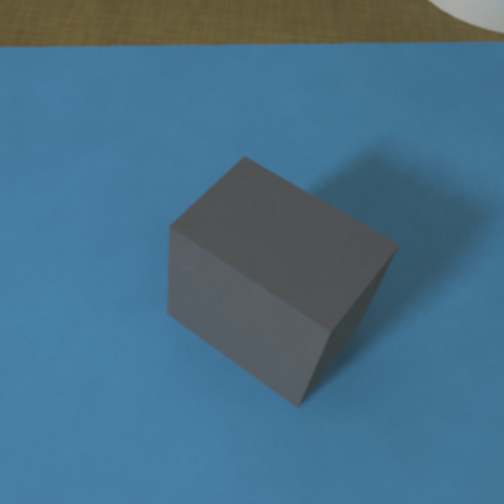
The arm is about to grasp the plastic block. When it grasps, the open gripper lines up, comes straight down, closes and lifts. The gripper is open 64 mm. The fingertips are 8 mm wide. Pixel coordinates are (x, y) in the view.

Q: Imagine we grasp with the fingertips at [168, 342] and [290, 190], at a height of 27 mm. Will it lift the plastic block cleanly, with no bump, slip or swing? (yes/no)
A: yes
